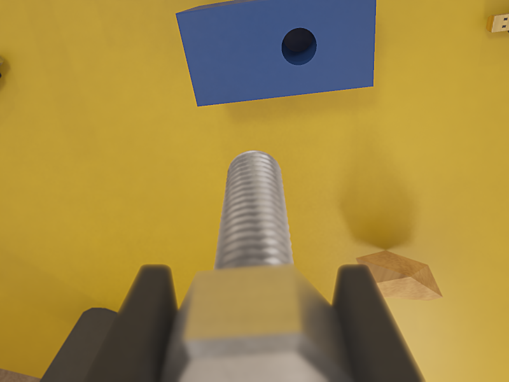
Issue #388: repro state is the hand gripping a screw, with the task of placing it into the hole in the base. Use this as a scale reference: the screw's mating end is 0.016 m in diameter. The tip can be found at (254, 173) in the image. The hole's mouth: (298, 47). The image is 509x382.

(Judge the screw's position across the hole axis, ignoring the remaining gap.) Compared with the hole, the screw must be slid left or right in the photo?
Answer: Right

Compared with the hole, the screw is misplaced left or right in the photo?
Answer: Left

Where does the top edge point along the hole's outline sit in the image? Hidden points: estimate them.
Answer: (300, 27)

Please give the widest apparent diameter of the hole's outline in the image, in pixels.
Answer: 38 px

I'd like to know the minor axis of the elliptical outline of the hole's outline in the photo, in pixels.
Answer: 35 px

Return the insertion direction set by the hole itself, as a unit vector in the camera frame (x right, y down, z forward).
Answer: [0.09, -0.53, 0.84]

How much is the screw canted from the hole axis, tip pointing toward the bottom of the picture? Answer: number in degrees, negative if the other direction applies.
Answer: 0

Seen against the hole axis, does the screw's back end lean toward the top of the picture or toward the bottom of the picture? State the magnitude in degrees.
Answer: 0°

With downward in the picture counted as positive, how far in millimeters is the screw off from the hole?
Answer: +20.7 mm

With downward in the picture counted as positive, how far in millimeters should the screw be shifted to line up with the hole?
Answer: -20.7 mm

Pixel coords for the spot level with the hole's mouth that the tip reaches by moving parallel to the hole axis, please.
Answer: (270, 90)

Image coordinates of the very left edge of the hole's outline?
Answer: (281, 46)

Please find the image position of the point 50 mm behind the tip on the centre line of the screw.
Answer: (253, 317)

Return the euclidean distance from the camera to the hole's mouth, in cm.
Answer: 17.7 cm

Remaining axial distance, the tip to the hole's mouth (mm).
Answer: Hard to tell when looking along the axis: about 83 to 102 mm. A look from the side would settle it.

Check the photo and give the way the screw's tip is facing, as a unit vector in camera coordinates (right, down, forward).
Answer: [0.00, -0.54, 0.84]

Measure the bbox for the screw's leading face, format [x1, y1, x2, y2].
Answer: [229, 151, 278, 194]

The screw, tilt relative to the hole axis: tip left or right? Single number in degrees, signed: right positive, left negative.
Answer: -5

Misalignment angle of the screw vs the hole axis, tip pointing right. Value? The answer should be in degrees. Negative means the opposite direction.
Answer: -5
